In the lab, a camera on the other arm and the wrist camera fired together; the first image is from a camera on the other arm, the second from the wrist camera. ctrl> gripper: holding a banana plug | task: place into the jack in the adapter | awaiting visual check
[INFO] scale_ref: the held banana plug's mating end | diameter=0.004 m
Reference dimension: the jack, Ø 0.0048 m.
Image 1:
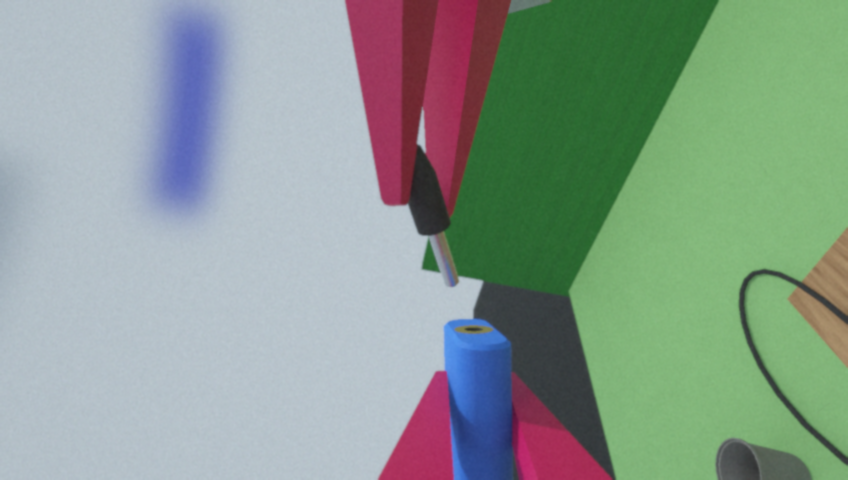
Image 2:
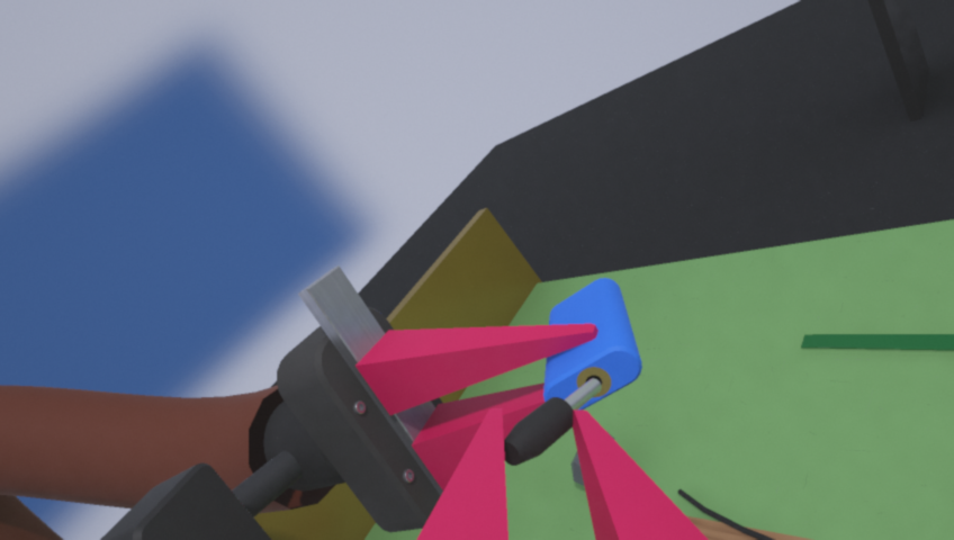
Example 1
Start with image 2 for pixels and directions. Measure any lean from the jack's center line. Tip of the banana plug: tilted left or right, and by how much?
Right by 31°
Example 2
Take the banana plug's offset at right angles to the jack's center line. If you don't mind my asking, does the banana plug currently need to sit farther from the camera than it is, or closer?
farther
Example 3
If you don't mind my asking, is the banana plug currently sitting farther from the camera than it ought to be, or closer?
closer
